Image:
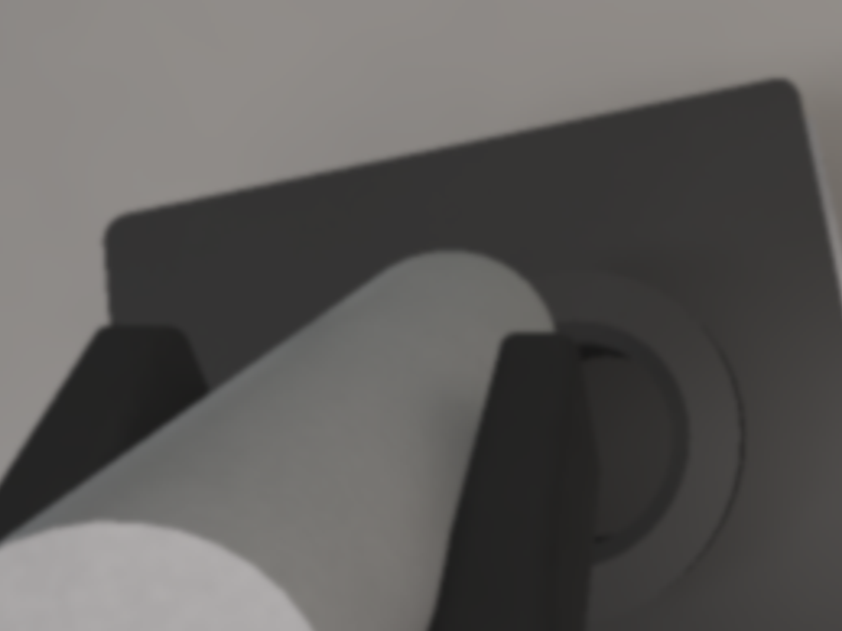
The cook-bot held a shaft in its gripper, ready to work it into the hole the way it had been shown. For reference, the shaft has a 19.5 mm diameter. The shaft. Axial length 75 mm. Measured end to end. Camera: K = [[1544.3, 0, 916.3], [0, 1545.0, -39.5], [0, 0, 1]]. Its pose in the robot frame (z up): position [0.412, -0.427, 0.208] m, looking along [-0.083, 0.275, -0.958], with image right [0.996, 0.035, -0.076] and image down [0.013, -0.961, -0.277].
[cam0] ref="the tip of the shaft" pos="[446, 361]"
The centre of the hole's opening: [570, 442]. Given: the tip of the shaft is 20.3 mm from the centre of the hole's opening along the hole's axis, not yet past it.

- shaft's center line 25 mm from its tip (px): [381, 436]
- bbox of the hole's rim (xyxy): [469, 341, 669, 548]
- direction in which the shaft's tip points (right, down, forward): [-0.11, 0.04, 0.99]
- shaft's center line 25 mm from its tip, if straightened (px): [368, 340]
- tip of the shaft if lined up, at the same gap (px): [533, 440]
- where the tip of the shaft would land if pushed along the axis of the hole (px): [493, 373]
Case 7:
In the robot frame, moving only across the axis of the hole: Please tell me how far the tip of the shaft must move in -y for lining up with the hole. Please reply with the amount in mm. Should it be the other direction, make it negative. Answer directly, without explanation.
6.5
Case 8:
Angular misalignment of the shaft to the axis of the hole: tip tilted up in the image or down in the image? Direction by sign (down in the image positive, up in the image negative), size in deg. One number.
-16
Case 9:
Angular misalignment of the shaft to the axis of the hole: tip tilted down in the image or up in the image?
up
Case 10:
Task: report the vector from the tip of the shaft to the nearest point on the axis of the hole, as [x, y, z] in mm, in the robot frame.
[8.4, -6.5, -0.9]
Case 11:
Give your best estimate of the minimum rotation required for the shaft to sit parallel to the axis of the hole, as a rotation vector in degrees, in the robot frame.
[-15, -4, 2]
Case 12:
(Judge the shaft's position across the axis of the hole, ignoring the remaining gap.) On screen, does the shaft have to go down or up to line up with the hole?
Down
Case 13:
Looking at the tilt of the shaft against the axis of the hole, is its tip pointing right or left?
left
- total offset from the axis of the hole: 10.6 mm
